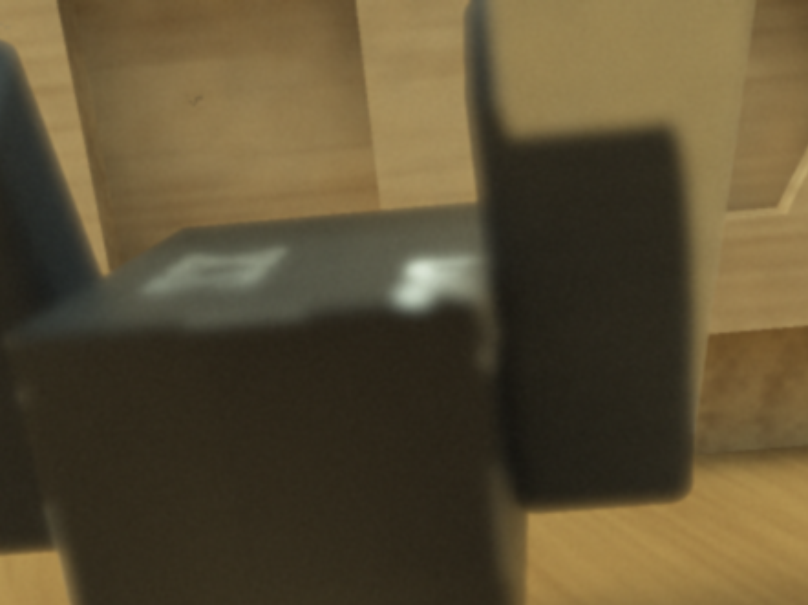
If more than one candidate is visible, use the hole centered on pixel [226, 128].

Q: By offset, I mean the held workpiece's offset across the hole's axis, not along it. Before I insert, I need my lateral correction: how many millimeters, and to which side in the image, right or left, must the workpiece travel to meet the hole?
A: 12 mm, left
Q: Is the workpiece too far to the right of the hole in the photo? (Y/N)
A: Y
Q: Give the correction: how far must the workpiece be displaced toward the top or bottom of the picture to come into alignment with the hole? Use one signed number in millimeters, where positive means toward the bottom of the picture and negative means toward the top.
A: -10 mm
